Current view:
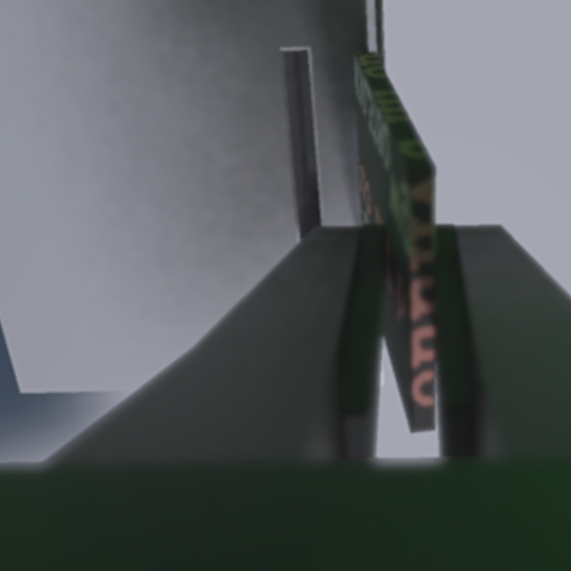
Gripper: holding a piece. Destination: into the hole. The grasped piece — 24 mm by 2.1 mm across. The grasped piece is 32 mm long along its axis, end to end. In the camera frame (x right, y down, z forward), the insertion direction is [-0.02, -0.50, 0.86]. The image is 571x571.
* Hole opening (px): (304, 164)
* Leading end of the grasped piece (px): (368, 162)
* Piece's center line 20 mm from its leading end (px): (398, 244)
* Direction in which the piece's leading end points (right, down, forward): [-0.19, -0.49, 0.85]
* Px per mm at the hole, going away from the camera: 8.6
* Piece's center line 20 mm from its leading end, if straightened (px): (359, 247)
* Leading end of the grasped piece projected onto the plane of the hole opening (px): (368, 161)
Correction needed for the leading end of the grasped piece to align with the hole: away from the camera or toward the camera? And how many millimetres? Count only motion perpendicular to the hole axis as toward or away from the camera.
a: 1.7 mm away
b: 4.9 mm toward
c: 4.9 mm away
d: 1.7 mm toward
a
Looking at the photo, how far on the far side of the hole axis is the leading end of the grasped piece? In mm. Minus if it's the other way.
-1.7
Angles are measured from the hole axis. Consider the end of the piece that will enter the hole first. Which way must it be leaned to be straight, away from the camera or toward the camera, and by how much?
Toward the camera, 2.4°
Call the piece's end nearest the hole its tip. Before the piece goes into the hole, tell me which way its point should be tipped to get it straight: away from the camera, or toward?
Toward
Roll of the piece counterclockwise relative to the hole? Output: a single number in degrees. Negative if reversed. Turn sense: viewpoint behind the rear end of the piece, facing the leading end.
-0.7
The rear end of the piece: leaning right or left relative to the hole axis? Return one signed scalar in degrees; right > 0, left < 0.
9.6
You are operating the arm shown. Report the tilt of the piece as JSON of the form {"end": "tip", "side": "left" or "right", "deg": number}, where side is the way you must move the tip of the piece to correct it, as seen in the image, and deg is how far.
{"end": "tip", "side": "right", "deg": 9.6}
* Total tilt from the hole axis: 9.9°
